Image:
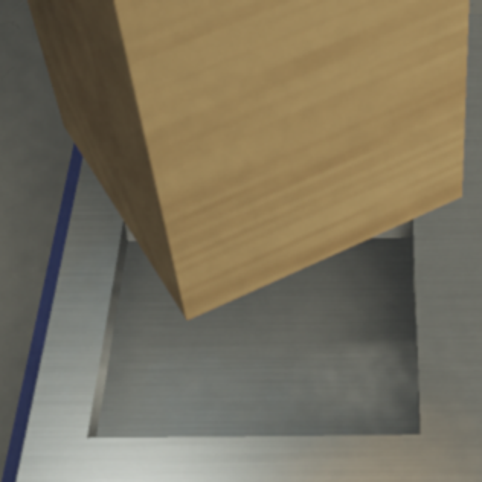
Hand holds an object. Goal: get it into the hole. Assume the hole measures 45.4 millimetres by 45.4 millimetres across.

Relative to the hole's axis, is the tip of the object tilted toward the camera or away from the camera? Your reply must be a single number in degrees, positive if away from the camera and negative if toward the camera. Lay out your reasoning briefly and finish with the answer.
If it were straight, the object would be seen about 52° from end-on
It's seen about 45° from end-on
Its back end leans 52 - 45 = 7° toward the camera, so its tip points away from the camera
Answer: 7
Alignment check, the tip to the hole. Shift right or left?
left
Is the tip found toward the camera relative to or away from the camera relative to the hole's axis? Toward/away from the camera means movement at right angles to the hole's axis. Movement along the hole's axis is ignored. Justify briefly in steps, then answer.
Tip at (257,160), hole at (261,318)
Gap along the axis ≈ 23.8 mm
Pushed straight in, it lands at (269,288)
Its miss has a component of 28.9 px away from the camera
Scale that way ≈ 4.72 px/mm
Offset = 28.9 / 4.72 = 6.1 mm
Answer: away
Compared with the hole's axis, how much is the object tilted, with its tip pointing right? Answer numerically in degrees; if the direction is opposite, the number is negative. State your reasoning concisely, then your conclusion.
Tip at (257,160)
20 mm back along its center line: (241,43)
If it were straight, that would be at (245,31)
The difference has a component of 5.3 px left
At about 8.07 px/mm, that's 5.3 / 8.07 = 0.7 mm
Its back end leans asin(0.7 / 20) = 2° that way, so its tip points right
Answer: 2
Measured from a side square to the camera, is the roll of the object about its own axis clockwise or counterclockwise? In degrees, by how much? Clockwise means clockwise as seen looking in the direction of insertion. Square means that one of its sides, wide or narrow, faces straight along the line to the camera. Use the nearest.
21° counterclockwise
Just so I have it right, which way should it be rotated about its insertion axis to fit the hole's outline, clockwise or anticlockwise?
Clockwise
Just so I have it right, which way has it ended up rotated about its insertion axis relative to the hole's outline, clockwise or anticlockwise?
Anticlockwise
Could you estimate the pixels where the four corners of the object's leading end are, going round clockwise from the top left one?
(63,125), (317,22), (461,196), (186,320)
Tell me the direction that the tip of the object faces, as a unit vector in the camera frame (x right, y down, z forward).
[0.05, 0.54, 0.84]
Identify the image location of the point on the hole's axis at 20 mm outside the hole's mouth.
(250,212)
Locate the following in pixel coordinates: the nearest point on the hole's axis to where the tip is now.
(248,190)
